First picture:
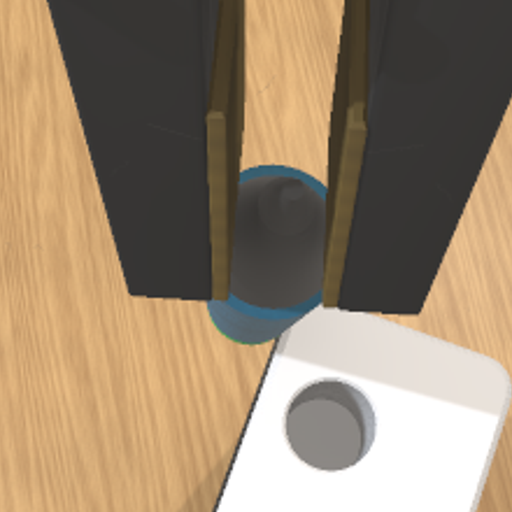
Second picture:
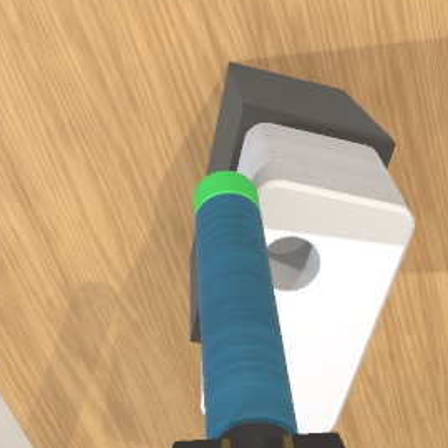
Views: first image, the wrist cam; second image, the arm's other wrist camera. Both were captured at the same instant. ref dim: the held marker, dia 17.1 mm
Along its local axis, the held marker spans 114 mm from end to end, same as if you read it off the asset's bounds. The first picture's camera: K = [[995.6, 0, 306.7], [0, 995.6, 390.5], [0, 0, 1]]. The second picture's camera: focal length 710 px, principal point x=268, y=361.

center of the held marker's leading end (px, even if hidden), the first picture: x=251, y=301
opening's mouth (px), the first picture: x=331, y=425
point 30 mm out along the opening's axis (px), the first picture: x=348, y=402
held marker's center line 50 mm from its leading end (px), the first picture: x=261, y=274
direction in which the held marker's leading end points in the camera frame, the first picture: [-0.09, -0.01, 1.00]
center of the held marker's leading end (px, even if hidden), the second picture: x=225, y=197
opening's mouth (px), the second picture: x=290, y=266
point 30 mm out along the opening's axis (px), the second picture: x=301, y=322
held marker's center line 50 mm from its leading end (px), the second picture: x=239, y=324
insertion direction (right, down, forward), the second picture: [-0.07, -0.58, 0.81]
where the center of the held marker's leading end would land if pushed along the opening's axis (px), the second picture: x=225, y=194
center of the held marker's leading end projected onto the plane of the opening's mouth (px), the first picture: x=251, y=303
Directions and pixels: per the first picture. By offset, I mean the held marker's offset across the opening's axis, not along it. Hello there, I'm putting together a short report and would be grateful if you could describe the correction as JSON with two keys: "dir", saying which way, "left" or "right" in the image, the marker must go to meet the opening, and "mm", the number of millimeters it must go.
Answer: {"dir": "right", "mm": 15.7}
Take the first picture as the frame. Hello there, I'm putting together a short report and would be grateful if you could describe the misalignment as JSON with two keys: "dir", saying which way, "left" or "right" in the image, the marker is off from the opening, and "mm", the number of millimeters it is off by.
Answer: {"dir": "left", "mm": 15.7}
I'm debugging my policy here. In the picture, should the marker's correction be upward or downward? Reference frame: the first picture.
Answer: Downward
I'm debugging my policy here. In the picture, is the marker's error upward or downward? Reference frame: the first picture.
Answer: Upward
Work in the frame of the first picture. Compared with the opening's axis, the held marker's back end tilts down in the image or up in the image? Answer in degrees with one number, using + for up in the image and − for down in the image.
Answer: -10
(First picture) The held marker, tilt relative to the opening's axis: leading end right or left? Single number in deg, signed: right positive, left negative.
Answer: -1
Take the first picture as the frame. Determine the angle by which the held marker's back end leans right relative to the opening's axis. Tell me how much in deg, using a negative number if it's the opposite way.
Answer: 1
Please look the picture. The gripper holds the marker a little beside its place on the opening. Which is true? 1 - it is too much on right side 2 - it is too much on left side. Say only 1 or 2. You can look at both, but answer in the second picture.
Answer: 2
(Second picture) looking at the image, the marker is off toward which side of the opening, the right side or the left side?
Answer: the left side
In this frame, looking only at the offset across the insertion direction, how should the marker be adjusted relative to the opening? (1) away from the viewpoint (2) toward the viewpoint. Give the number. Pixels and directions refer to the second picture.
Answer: 1
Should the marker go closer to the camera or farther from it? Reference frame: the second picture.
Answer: Farther
